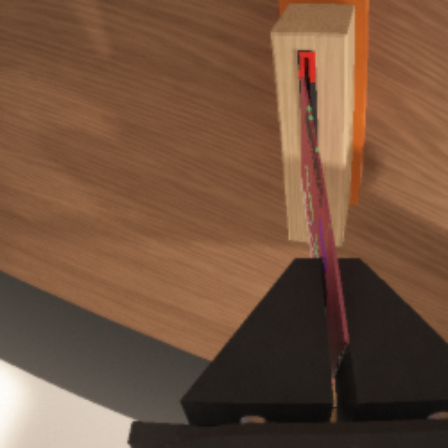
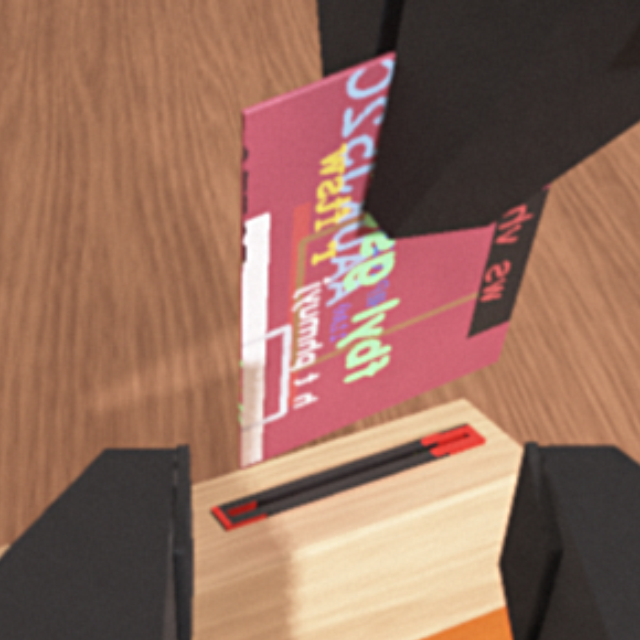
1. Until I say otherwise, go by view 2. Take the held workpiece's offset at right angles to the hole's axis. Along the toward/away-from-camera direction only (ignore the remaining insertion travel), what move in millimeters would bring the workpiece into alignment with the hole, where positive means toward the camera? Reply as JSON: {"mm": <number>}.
{"mm": 1.7}
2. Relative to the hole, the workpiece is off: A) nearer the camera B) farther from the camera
B
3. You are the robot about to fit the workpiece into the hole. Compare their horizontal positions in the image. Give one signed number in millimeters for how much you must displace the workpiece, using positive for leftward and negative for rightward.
+1.7 mm
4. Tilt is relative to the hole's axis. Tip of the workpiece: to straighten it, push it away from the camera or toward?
Toward
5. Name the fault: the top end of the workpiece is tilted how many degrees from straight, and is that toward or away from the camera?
20 degrees toward the camera
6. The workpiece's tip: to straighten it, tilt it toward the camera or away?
Toward, by 20°.
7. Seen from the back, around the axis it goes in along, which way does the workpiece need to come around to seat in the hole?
Counterclockwise
